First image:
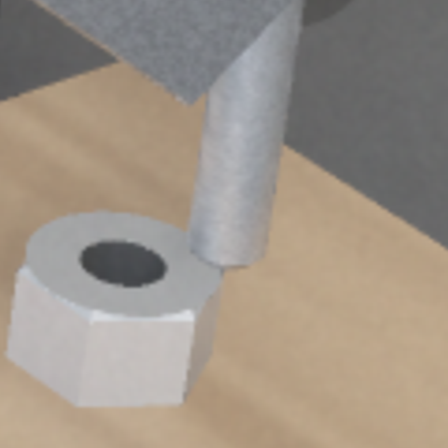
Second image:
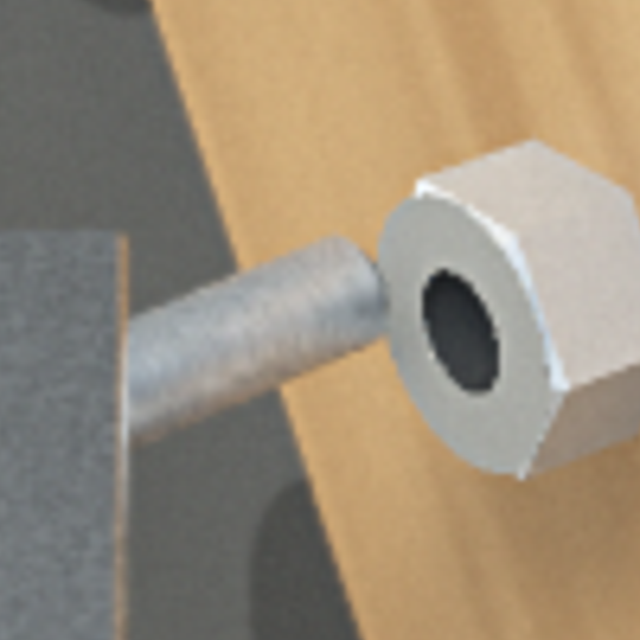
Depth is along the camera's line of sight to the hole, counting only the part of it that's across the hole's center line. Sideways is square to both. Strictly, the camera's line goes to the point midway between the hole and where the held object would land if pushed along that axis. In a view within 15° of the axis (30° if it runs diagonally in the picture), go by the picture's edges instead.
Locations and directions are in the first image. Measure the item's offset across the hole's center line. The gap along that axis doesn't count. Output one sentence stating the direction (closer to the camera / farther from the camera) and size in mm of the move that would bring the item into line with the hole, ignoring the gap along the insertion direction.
Move it 1.9 mm closer to the camera.
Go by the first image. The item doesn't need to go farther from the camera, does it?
No, it doesn't.
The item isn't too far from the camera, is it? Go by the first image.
Yes, it is.
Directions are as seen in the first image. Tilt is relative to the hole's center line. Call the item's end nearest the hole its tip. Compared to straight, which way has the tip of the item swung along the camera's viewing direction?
Toward the camera
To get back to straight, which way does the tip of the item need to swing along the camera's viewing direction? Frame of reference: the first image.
Away from the camera
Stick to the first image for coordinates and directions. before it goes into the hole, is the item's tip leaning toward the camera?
yes
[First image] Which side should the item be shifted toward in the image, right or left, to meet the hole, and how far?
Left, 4.9 mm
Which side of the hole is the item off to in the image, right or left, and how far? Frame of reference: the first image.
Right, 4.9 mm
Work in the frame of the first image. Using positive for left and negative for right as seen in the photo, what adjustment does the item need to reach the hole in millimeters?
+4.9 mm
